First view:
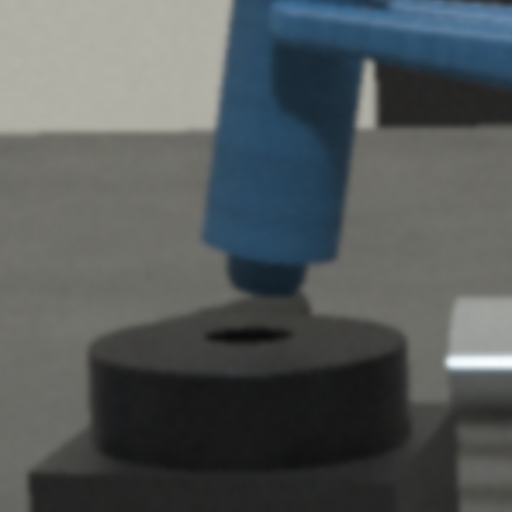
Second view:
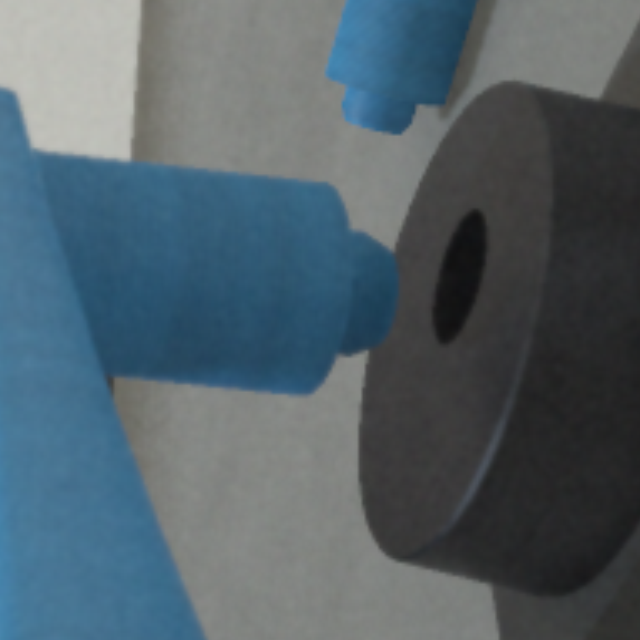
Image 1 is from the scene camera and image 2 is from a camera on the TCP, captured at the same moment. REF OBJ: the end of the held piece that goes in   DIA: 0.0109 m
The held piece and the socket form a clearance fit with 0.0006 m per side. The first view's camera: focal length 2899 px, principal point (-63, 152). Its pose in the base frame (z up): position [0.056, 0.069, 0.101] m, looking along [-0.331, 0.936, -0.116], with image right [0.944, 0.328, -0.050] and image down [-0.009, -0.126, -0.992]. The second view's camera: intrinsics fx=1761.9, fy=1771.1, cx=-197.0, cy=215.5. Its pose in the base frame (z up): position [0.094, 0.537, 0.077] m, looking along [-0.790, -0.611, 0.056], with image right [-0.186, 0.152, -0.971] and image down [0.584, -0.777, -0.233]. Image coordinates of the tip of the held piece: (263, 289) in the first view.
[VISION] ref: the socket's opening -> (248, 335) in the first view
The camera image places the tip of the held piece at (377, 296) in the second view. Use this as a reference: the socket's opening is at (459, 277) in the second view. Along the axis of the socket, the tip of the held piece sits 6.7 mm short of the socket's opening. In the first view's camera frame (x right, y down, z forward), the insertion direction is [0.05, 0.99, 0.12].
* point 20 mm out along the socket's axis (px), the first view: (242, 189)
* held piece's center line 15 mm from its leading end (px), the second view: (208, 277)
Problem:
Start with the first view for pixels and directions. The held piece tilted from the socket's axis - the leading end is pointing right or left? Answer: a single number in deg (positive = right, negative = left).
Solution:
-10
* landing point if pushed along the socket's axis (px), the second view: (454, 314)
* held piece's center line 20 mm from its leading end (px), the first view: (283, 144)
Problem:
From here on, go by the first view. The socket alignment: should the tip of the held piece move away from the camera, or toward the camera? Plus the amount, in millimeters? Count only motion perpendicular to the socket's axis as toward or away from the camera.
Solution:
away, 3 mm
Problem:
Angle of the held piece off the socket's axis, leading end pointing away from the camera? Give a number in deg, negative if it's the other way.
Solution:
4
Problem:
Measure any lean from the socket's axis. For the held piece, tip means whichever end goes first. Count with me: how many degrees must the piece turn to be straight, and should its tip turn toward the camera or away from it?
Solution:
4 degrees, toward the camera.
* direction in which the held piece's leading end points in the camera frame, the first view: [-0.11, 0.97, 0.20]
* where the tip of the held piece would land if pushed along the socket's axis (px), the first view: (265, 338)
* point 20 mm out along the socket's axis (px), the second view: (232, 223)
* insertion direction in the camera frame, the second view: [0.97, 0.23, -0.06]
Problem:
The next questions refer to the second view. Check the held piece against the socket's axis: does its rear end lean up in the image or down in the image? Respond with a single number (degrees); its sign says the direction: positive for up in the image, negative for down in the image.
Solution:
-7
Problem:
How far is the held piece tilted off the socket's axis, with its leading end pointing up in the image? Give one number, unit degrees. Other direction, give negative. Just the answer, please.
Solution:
7
